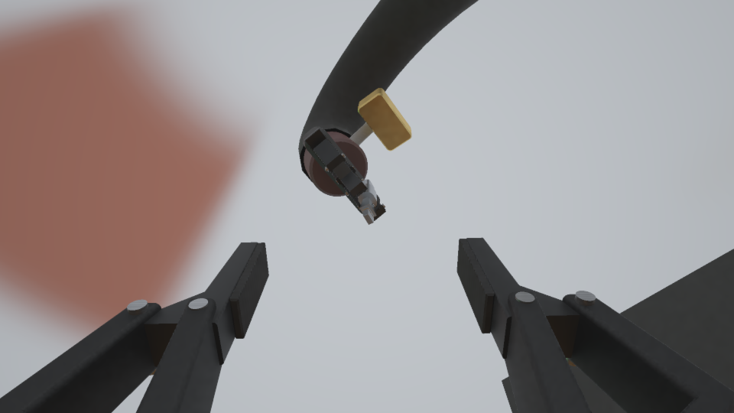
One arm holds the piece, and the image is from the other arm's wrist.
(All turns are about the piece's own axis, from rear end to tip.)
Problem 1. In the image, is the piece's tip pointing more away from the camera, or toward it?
Toward
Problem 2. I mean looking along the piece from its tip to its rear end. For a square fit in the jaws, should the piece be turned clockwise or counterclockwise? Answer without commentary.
Counterclockwise
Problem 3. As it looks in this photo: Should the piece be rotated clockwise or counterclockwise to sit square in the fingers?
Counterclockwise
